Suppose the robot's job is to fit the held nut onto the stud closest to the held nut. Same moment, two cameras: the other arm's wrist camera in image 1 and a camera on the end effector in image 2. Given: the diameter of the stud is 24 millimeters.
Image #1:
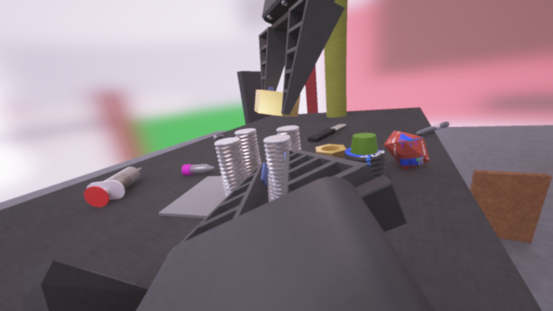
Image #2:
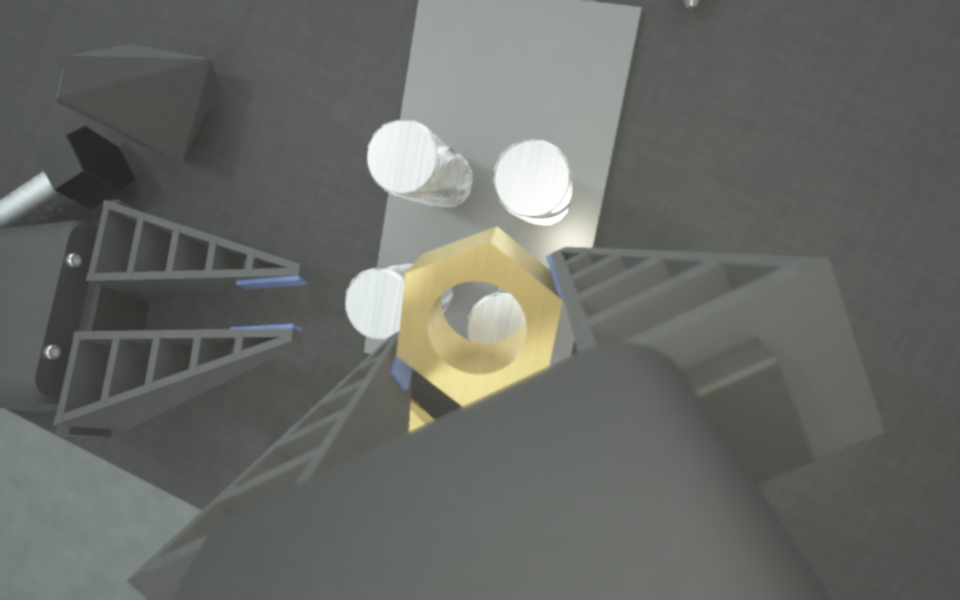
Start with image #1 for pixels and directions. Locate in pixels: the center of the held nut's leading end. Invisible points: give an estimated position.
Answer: (275, 113)
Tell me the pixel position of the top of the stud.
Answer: (287, 127)
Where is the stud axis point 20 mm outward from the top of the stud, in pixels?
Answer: (285, 107)
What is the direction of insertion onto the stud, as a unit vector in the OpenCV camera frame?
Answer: [0.12, 0.94, 0.32]
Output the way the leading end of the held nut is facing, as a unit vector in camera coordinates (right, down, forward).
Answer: [-0.11, 0.95, 0.28]
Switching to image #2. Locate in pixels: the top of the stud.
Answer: (503, 330)
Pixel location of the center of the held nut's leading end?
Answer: (484, 303)
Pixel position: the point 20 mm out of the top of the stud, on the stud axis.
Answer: (494, 341)
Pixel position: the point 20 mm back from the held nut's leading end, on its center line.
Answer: (476, 328)
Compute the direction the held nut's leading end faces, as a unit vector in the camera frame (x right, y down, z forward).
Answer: [0.10, -0.31, 0.94]
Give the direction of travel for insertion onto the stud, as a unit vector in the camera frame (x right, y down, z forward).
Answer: [0.16, -0.10, 0.98]
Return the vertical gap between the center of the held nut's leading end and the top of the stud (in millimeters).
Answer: 15.7 mm
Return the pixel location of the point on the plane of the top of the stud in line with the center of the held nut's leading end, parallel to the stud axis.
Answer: (492, 297)
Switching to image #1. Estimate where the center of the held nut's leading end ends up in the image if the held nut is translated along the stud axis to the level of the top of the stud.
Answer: (277, 129)
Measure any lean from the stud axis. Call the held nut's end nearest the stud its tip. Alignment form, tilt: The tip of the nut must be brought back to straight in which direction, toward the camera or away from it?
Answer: The tip must be brought back 2° away from the camera.
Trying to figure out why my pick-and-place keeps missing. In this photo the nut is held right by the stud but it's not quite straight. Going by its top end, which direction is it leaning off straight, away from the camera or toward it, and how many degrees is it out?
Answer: Away from the camera, 2°
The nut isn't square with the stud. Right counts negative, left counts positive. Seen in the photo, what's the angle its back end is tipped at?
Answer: -13°
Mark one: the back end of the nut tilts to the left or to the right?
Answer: right
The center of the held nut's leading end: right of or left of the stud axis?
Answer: left
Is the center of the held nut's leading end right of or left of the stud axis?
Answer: left
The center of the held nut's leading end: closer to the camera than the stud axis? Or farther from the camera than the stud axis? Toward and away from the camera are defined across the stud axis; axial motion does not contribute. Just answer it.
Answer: closer
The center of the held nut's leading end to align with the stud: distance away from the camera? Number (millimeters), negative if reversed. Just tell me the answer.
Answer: +2.5
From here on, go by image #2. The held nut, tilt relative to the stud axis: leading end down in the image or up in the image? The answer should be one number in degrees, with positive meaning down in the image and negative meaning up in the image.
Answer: -13
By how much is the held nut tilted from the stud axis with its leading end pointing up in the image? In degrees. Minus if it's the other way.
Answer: +13
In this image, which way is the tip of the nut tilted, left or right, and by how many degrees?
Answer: Left, 3 degrees
